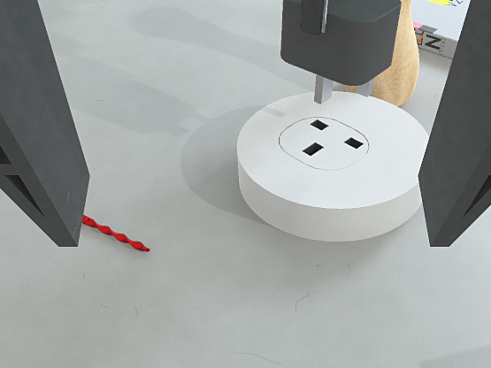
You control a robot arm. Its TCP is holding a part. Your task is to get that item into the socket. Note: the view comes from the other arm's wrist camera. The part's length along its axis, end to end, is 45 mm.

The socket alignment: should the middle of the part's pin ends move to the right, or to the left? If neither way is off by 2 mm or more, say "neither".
left

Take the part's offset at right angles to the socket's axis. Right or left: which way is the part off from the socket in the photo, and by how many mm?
Right, 2.7 mm

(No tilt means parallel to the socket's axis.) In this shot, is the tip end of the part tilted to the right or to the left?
It's tilted to the left.

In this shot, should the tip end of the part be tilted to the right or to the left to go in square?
It should be tilted to the right.

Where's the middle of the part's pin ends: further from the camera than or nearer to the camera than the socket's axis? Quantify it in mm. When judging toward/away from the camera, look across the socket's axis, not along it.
further, 2.1 mm

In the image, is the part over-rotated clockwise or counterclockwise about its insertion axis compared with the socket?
counterclockwise

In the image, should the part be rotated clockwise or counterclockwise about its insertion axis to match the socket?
clockwise

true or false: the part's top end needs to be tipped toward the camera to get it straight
true

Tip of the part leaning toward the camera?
Yes
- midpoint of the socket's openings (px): (323, 142)
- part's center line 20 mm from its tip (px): (336, 53)
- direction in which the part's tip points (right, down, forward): [-0.02, 0.76, 0.65]
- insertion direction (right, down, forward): [0.03, 0.73, 0.68]
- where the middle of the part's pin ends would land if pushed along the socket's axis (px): (329, 140)
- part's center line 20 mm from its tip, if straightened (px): (334, 54)
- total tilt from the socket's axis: 4 deg
